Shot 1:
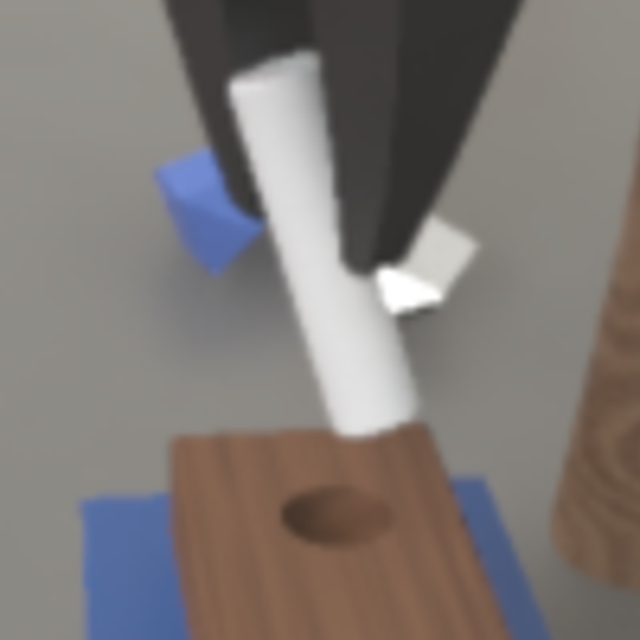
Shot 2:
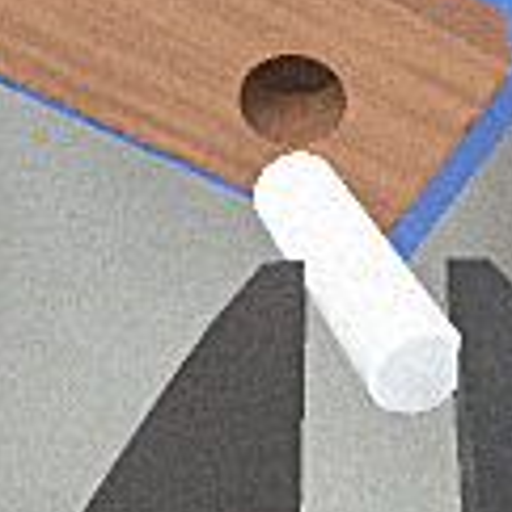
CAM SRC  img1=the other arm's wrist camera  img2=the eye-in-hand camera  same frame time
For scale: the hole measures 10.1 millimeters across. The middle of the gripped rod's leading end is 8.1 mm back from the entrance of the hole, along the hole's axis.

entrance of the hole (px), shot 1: (336, 516)
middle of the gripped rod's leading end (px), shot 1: (377, 420)
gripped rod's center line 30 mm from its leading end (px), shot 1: (277, 84)
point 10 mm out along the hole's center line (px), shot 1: (341, 418)
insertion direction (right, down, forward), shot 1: [-0.03, 0.79, 0.62]
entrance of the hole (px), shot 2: (292, 101)
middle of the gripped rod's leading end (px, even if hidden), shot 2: (294, 190)
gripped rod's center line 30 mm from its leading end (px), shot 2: (414, 364)
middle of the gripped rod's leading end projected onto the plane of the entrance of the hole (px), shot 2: (297, 142)
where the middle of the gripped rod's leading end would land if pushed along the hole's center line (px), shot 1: (372, 498)
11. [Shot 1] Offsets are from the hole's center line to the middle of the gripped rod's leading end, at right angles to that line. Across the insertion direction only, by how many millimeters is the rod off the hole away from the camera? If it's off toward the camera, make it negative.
+3.3 mm
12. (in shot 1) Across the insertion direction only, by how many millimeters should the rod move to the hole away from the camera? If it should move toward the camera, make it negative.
-3.3 mm
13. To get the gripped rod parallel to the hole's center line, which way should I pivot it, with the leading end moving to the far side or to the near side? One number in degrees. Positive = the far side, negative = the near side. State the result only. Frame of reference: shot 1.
+9
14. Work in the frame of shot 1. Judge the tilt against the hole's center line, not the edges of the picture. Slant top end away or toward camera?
toward
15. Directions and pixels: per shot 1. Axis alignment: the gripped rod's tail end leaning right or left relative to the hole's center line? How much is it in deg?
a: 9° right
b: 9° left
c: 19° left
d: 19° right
c
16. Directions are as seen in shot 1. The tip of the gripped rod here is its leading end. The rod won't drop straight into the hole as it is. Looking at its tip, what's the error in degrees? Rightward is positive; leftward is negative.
+19°
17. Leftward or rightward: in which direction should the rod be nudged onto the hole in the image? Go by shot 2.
Leftward
